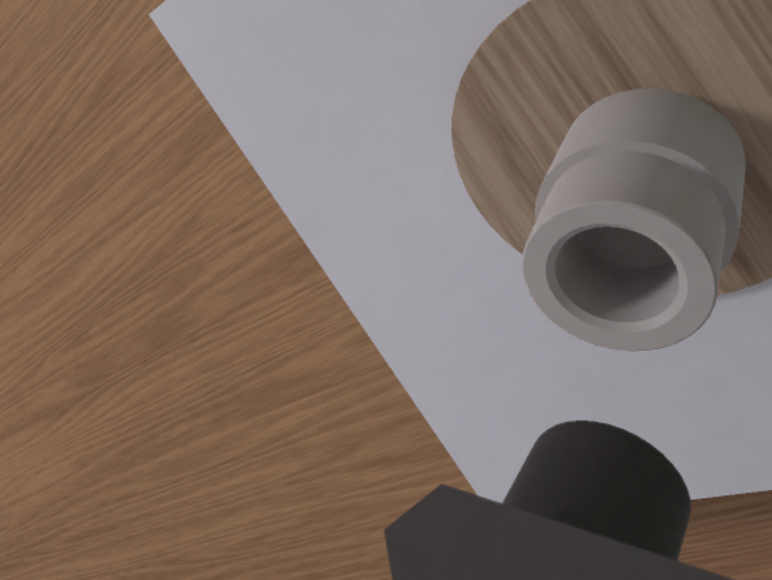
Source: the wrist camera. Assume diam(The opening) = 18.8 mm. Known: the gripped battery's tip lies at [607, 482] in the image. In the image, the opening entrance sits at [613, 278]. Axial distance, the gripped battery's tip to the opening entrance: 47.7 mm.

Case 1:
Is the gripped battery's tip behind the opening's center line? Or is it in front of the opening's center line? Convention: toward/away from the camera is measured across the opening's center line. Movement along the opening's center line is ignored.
behind

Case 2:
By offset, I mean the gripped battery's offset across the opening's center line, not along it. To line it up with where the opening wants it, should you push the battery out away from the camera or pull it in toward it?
Pull in

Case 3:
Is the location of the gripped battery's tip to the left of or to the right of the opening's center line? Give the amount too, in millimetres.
right, 5.8 mm

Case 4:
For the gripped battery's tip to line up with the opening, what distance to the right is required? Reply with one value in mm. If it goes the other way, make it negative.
-5.8

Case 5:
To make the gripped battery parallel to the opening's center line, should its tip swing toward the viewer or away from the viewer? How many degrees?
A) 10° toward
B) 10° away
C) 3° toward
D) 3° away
C

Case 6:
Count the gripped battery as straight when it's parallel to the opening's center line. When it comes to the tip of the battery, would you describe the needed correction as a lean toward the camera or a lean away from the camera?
Toward
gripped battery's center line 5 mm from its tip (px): [597, 506]
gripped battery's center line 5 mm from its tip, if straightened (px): [600, 509]
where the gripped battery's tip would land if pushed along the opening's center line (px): [651, 292]
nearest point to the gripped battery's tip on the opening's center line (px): [559, 460]
